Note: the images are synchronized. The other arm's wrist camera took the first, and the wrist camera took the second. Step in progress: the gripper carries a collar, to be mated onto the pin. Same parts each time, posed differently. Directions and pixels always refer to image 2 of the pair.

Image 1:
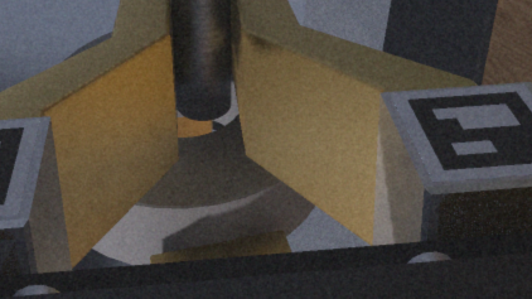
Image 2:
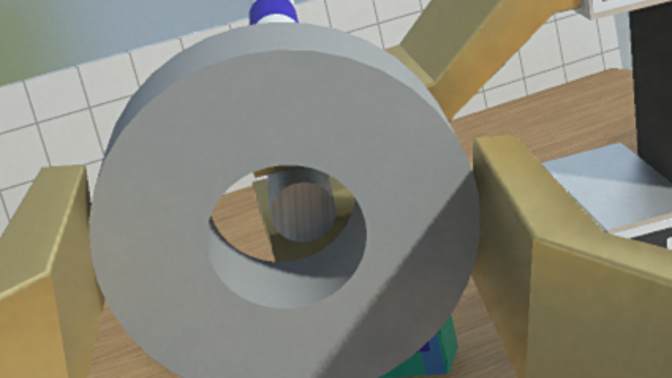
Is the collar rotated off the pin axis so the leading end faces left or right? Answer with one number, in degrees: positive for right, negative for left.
0

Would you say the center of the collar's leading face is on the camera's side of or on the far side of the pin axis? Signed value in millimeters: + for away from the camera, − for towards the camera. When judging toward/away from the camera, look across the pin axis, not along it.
-3.3
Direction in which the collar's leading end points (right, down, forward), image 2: [-0.06, -0.40, 0.91]

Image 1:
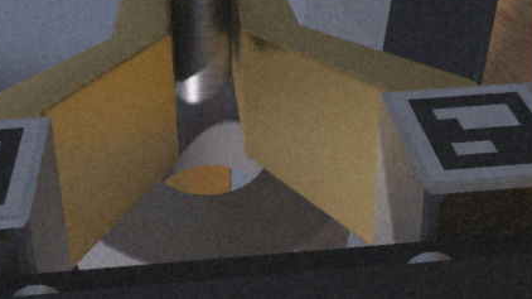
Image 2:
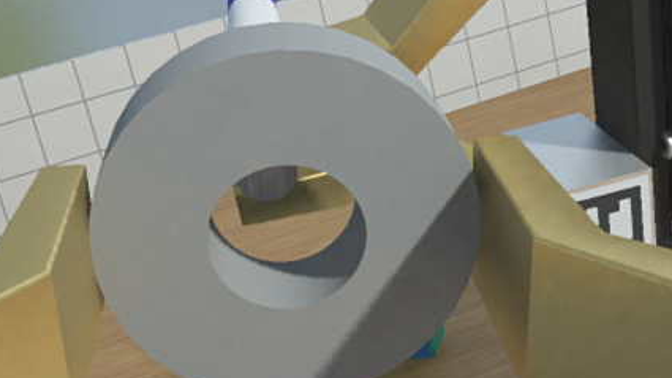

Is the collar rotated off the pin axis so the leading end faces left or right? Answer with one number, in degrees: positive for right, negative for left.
0
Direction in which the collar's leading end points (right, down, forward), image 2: [-0.06, -0.40, 0.91]
